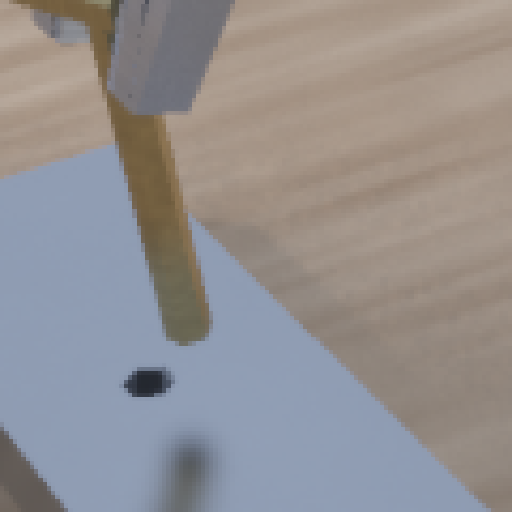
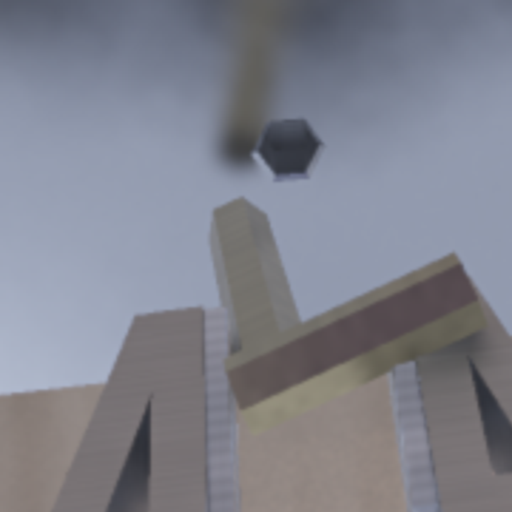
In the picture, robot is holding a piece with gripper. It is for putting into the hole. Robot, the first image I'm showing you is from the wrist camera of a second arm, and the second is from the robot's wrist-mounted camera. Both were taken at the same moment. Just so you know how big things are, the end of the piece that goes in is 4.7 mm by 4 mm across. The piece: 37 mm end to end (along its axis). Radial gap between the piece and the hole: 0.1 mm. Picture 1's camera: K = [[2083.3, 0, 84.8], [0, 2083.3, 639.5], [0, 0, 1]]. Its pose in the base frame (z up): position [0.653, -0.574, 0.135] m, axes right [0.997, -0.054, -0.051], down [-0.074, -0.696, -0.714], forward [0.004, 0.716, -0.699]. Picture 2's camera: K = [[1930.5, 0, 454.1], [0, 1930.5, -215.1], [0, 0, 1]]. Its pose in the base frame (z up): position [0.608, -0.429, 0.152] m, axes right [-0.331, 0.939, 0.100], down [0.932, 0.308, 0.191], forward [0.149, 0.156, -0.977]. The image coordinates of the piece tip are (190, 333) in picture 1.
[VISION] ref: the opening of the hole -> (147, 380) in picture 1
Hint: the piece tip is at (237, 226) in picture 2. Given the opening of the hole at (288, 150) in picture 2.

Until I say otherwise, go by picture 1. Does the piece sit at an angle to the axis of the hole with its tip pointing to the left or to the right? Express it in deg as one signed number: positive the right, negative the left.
10
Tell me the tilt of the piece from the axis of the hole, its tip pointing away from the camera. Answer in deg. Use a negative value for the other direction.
0
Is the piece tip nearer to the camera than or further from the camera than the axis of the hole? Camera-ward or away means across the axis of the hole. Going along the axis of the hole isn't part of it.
nearer
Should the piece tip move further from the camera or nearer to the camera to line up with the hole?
further
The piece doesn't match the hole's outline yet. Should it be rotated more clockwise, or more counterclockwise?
It should be rotated more clockwise.
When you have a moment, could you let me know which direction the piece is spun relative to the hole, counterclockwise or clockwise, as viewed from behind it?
Counterclockwise
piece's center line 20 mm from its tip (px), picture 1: (146, 154)
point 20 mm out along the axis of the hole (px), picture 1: (141, 206)
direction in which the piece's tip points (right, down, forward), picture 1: [0.23, 0.70, 0.68]
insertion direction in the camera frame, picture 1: [0.05, 0.71, 0.70]
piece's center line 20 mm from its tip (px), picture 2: (257, 303)
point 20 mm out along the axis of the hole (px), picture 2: (293, 260)
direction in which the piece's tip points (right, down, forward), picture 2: [-0.17, -0.02, 0.98]
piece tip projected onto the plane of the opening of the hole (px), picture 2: (238, 187)
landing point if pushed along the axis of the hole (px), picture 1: (191, 393)
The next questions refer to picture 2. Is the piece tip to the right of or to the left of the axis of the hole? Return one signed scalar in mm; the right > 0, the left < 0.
-3.9
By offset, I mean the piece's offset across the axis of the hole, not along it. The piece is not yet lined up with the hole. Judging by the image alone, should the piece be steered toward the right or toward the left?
Toward the right
